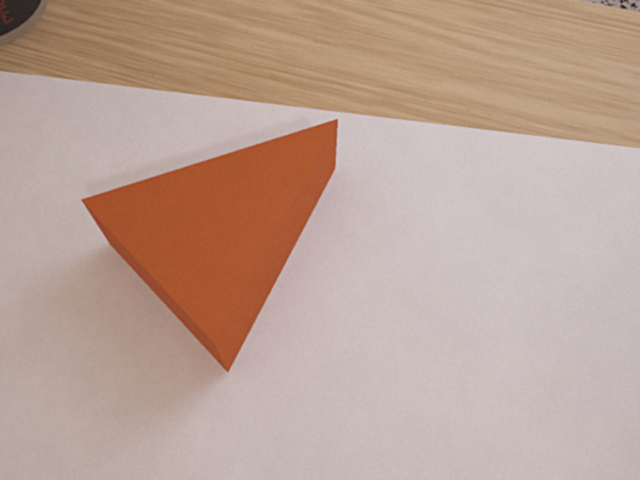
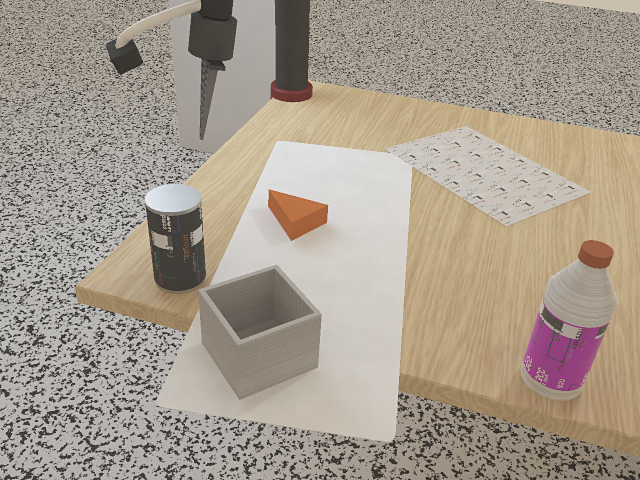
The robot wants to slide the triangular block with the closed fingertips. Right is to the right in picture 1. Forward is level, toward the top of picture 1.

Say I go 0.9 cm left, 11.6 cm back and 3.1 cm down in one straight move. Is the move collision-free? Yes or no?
Yes
